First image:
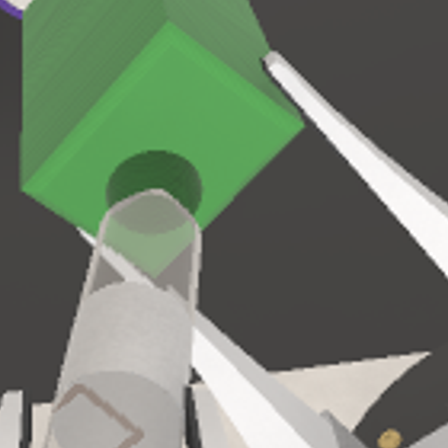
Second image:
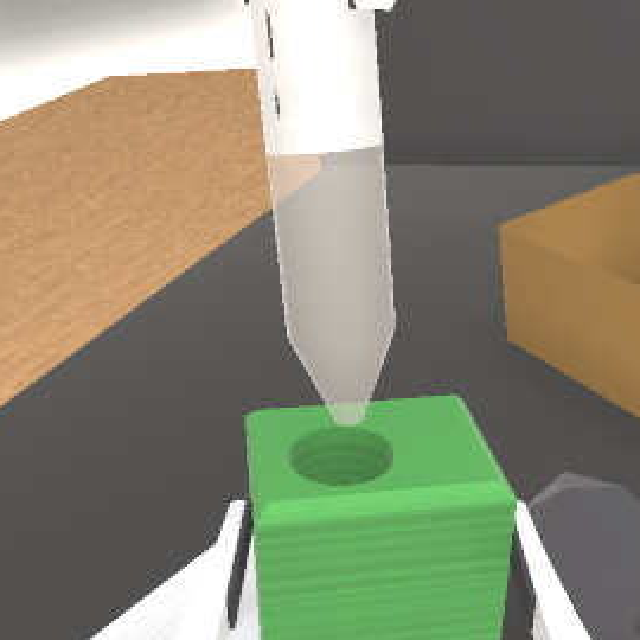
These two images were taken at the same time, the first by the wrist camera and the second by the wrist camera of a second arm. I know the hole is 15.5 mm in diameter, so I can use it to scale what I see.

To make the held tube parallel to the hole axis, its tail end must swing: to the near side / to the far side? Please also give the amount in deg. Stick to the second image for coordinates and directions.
Near side, 9°
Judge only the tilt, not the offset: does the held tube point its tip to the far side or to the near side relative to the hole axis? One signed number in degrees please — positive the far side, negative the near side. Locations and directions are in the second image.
-9
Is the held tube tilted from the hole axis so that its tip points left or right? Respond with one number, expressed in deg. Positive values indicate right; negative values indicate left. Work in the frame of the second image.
5
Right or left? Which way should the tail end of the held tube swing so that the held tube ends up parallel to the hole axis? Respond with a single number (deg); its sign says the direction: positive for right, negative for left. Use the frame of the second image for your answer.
5
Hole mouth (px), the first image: (154, 193)
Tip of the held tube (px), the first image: (156, 198)
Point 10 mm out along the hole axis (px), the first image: (160, 226)
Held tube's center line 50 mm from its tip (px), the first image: (123, 389)
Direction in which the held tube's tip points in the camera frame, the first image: [0.15, -0.49, 0.86]
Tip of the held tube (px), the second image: (349, 420)
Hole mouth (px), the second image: (341, 454)
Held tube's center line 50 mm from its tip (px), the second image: (315, 49)
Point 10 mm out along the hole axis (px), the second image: (341, 394)
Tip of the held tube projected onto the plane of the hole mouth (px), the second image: (349, 449)
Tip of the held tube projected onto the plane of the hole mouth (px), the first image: (153, 183)
